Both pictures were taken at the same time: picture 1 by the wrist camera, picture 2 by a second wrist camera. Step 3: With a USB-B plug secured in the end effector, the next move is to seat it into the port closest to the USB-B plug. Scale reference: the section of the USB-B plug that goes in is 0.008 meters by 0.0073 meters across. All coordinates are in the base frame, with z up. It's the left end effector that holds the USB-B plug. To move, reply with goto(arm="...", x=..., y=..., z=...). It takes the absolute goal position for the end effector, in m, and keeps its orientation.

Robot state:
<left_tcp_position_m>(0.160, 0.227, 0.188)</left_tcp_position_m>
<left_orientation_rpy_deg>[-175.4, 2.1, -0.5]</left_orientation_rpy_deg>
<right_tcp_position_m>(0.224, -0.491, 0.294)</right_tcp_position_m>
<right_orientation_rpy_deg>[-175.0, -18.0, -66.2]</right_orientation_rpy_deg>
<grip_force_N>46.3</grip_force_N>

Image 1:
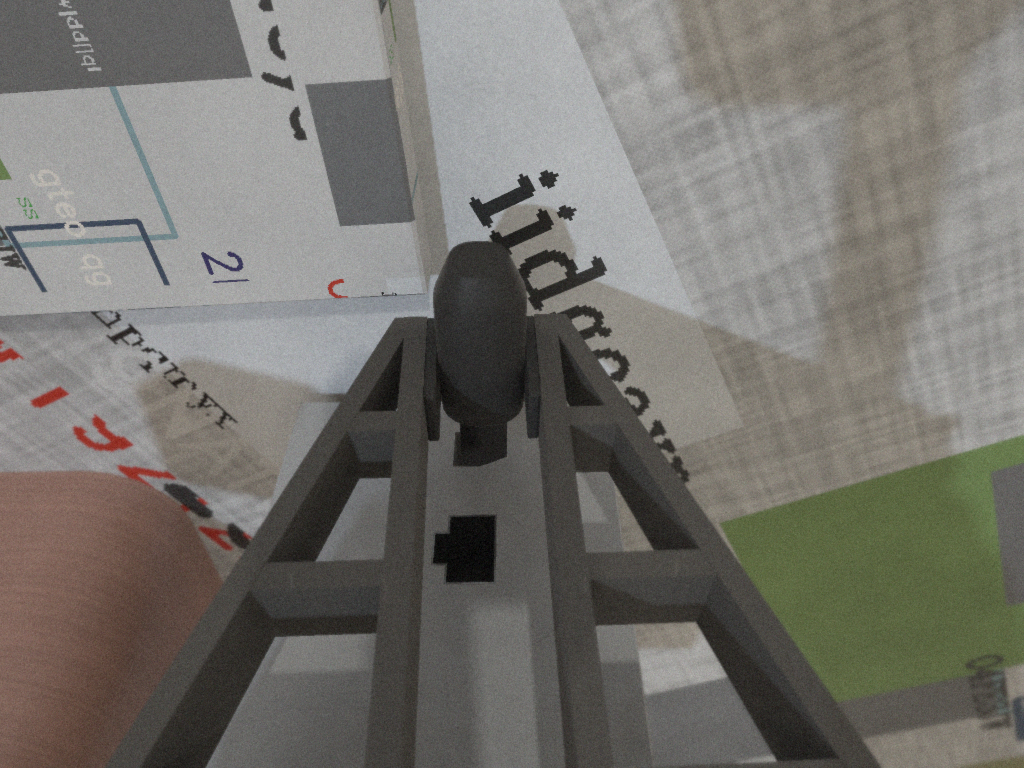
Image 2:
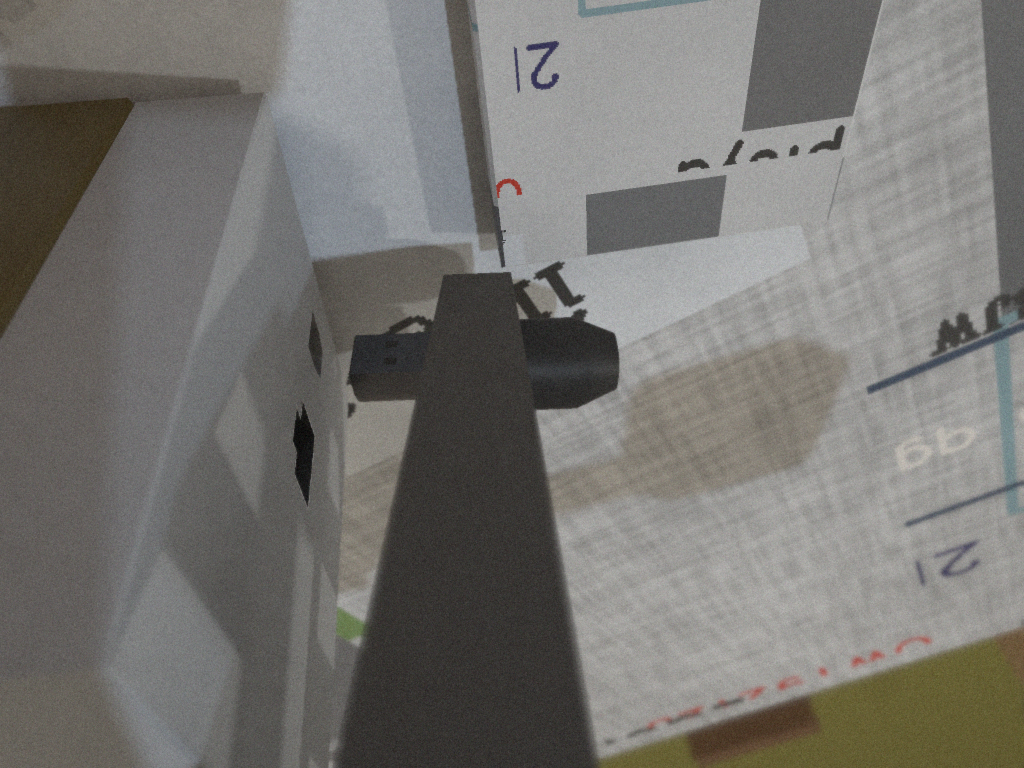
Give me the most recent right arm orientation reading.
[-175.0, -18.0, -66.2]
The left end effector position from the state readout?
(0.160, 0.227, 0.188)
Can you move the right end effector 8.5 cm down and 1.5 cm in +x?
goto(arm="right", x=0.239, y=-0.491, z=0.209)
